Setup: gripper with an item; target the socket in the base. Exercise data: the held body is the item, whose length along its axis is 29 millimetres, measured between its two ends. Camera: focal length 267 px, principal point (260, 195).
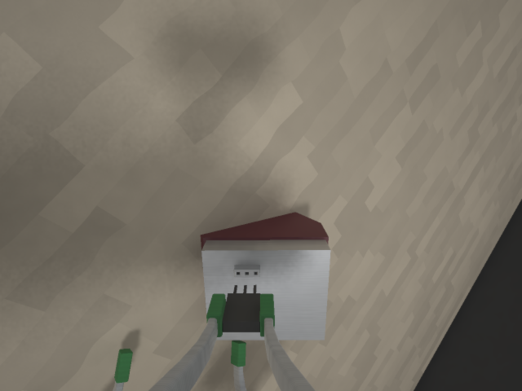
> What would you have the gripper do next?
It's lined up and straight, so guide it straight in.
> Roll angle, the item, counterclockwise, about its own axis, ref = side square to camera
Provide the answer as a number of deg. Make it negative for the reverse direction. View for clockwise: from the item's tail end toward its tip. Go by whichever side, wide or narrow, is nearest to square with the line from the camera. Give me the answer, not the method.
7
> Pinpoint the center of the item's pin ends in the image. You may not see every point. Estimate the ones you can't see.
(245, 286)
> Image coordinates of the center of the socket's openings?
(246, 273)
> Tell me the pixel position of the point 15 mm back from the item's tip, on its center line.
(243, 304)
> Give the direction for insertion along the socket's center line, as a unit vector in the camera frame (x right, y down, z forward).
[0.01, -0.28, 0.96]
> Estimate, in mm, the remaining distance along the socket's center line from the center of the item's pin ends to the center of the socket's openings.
11.8 mm
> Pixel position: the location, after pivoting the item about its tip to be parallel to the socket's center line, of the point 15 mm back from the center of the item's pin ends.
(243, 304)
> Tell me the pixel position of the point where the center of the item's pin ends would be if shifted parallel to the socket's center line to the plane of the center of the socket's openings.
(246, 273)
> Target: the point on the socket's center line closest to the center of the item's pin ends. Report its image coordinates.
(245, 286)
